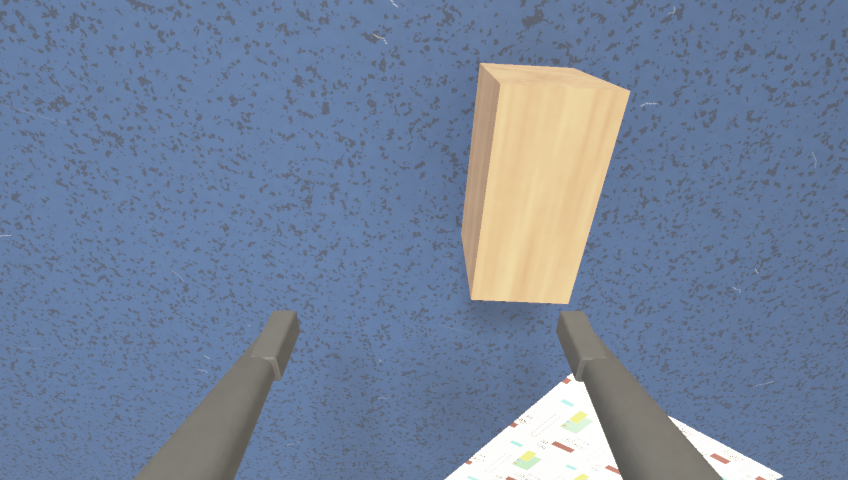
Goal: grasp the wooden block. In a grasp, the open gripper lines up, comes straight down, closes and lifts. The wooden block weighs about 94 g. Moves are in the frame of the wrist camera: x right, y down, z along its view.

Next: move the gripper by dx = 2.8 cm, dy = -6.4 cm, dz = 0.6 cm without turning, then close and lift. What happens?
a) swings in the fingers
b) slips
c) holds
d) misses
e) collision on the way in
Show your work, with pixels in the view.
Open fingertips: (383, 138) and (631, 137)
Their height above the table: 3.4 cm
Way in: clear.
The fingers overlap it by 1.9 cm from their tips.
Width at the pads: 3.8 cm
Once gripped, the pads press on it about 5° from head-on.
Weight: about 94 g
Center of mass: (523, 181), 1.9 cm horizontally from the middle of where it's gripped
The pads can hold that.
Answer: c

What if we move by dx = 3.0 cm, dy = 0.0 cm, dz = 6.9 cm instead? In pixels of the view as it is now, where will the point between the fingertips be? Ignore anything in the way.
(485, 294)

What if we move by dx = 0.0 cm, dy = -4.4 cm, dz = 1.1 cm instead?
(427, 196)

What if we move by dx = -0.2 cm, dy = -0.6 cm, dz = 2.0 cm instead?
(420, 294)
